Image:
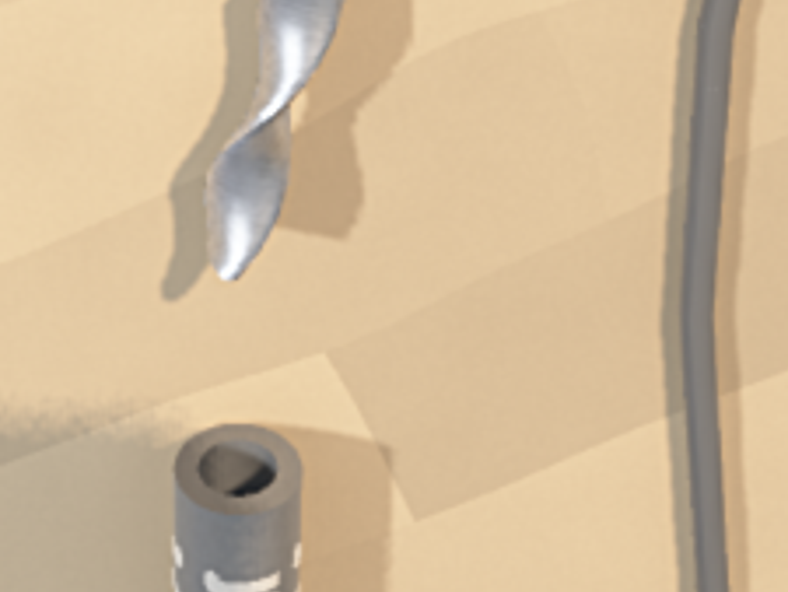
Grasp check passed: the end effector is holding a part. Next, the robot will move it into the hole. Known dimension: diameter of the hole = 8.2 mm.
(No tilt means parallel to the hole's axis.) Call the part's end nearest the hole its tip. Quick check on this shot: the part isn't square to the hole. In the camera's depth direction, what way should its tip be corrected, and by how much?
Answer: Away from the camera, 1.9°

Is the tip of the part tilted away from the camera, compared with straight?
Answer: No

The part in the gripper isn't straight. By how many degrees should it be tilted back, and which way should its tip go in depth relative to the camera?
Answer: 1.9°, tip away from the camera

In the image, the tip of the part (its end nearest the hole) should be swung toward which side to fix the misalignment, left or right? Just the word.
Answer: right

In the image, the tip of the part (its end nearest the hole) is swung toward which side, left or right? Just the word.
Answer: left

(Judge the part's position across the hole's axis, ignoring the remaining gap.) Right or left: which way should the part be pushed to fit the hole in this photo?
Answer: It should be pushed to the right.

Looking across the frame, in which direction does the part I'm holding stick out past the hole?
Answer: To the left.

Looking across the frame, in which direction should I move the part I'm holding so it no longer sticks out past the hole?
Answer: To the right.
